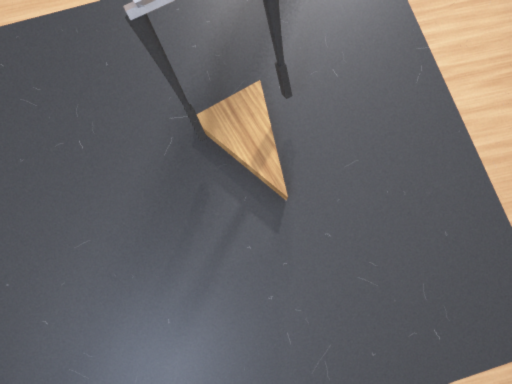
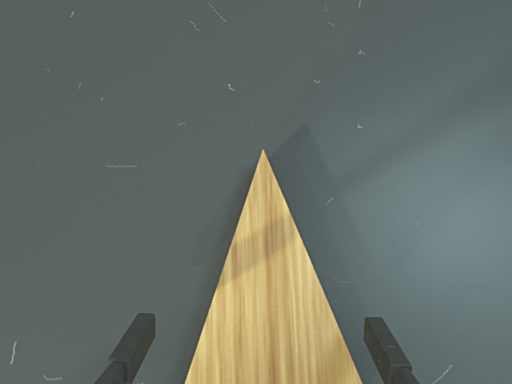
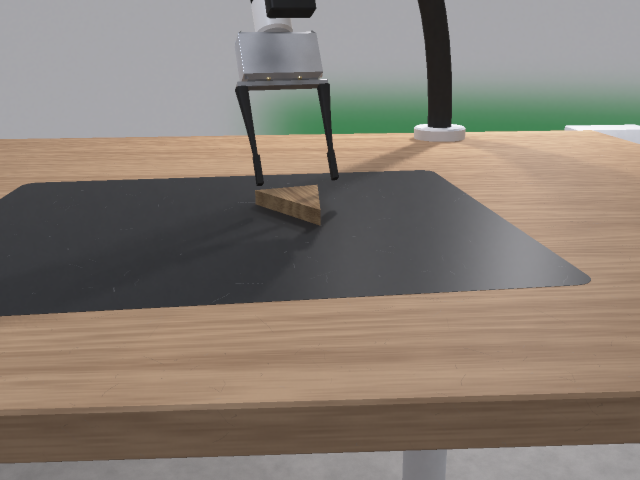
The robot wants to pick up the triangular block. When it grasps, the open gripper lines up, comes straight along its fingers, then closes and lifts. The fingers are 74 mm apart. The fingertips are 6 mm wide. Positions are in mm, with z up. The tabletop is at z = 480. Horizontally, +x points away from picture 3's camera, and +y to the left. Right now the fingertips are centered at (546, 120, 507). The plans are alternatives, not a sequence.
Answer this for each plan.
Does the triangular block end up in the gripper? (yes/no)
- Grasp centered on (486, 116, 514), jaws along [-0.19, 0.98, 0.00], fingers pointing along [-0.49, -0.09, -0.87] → no
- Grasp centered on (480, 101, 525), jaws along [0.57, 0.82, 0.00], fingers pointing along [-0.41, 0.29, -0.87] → no
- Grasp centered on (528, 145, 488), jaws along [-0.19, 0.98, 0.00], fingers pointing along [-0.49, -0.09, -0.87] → no
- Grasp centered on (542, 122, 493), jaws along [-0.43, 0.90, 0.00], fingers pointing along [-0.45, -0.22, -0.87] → yes
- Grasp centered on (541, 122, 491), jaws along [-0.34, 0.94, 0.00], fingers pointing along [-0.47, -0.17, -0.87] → yes
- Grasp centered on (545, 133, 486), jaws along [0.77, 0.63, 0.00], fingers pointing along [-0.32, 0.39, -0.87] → no
